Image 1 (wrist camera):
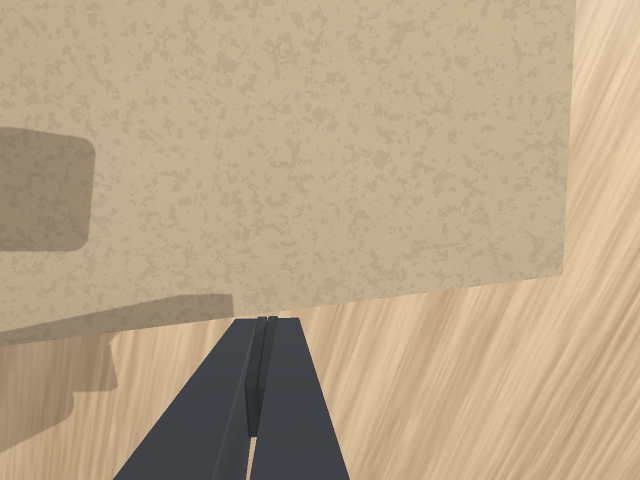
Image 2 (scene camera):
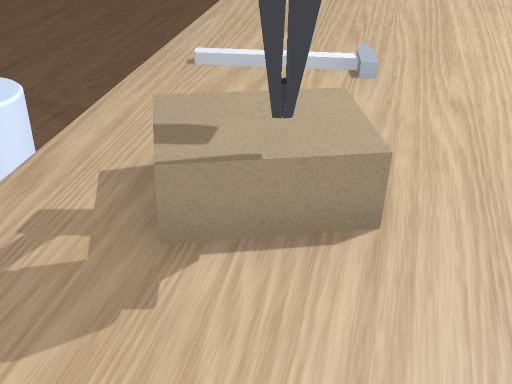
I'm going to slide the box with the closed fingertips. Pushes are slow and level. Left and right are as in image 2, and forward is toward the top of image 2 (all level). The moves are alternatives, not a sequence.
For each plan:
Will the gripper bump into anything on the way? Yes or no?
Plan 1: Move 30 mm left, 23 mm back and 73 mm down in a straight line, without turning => Yes
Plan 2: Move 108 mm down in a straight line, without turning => Yes
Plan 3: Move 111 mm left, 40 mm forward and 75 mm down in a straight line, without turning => Yes
